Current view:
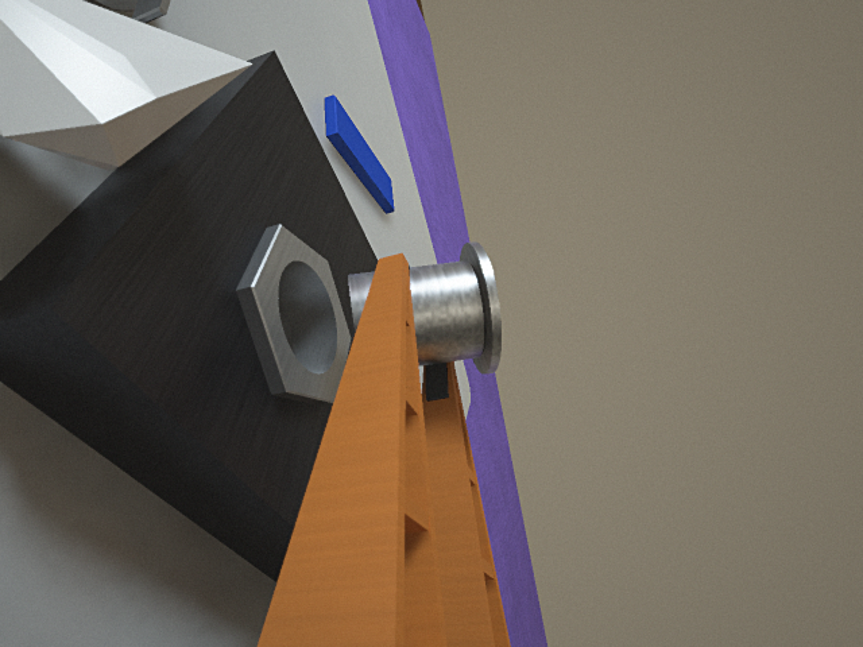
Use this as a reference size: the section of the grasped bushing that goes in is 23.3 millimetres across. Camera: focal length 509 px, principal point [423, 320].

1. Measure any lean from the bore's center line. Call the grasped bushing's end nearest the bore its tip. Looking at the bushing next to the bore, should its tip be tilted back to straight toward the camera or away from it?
Its tip should be tilted back away from the camera.

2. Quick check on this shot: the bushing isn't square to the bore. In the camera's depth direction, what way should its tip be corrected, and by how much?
Away from the camera, 22°

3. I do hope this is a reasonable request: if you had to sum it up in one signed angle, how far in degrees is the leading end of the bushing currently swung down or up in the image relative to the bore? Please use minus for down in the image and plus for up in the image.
+5°

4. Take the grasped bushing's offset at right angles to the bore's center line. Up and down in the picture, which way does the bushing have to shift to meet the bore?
Up

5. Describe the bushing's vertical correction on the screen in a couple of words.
Move it up

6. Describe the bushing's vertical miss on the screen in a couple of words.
Too far down
